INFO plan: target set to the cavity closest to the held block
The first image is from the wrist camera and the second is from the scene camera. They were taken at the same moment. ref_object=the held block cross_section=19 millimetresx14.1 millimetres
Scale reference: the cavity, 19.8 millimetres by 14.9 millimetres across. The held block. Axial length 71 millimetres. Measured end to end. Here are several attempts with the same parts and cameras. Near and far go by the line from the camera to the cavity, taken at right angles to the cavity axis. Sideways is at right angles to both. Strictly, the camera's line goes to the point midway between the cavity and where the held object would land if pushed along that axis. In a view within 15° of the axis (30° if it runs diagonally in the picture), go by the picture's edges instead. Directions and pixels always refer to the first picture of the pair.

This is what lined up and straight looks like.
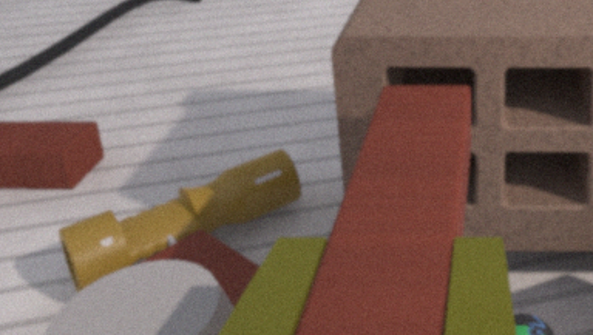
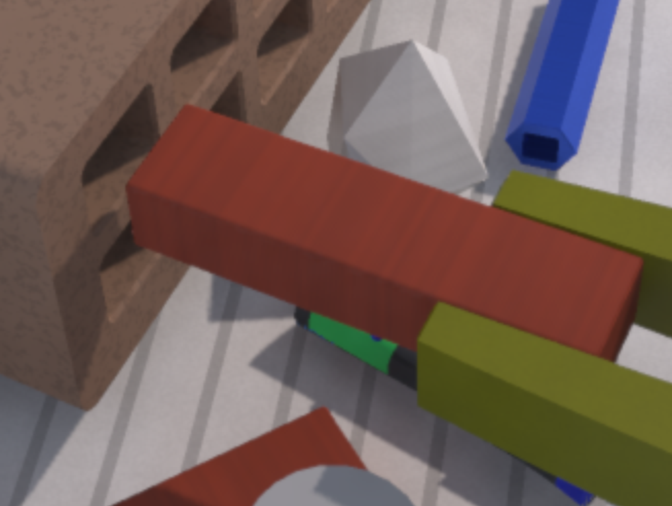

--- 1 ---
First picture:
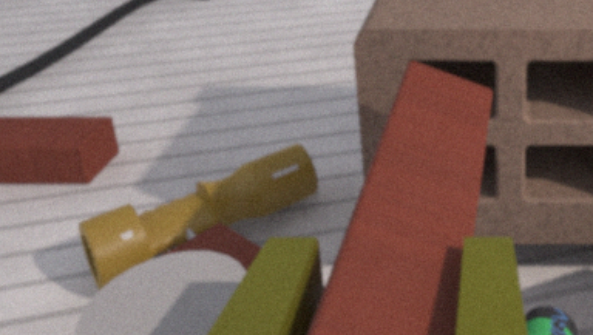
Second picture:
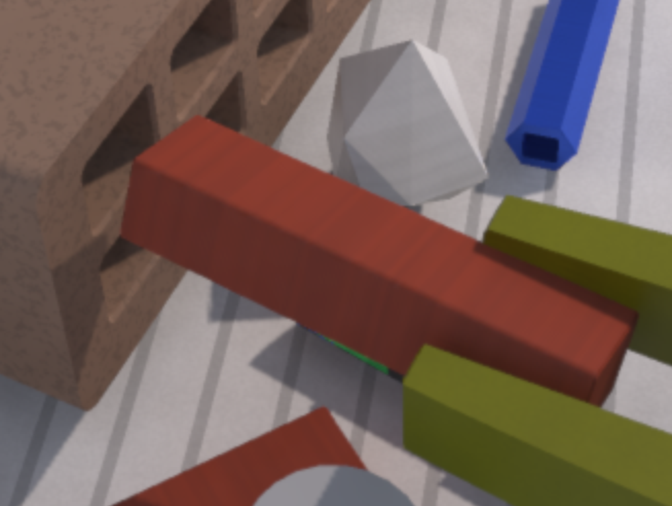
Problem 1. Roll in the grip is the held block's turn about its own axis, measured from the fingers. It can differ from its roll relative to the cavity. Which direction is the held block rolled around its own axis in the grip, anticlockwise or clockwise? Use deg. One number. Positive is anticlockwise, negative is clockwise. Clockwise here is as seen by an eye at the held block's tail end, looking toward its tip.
-21
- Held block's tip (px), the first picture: (441, 100)
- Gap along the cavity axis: 8 mm

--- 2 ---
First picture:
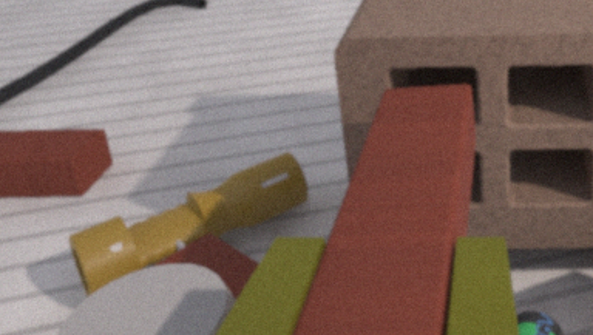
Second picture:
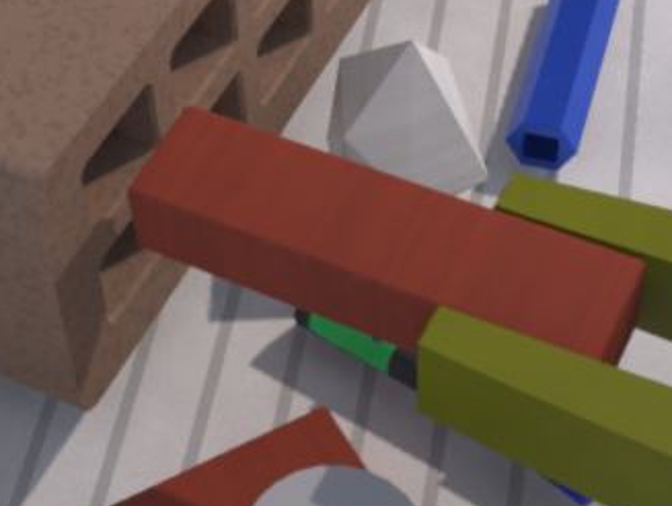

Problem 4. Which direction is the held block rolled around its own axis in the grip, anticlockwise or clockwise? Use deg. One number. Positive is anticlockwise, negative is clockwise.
4
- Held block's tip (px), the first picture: (430, 114)
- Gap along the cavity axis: 7 mm

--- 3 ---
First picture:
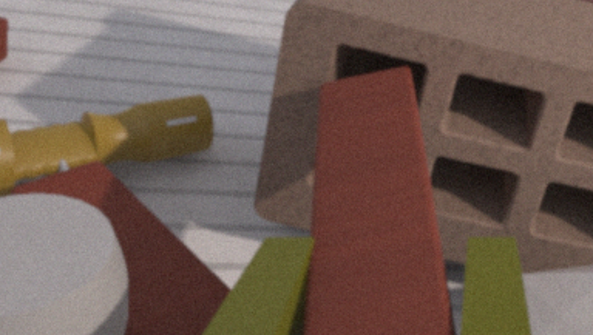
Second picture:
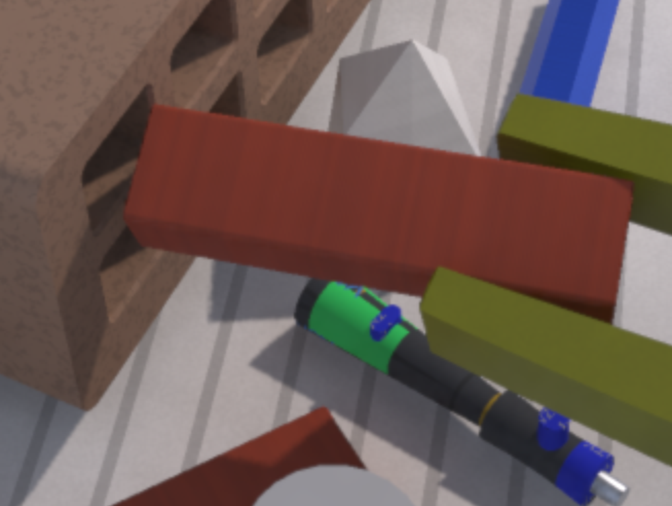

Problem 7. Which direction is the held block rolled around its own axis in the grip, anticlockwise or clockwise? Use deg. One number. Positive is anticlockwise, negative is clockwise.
7
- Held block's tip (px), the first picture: (370, 101)
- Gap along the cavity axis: 4 mm
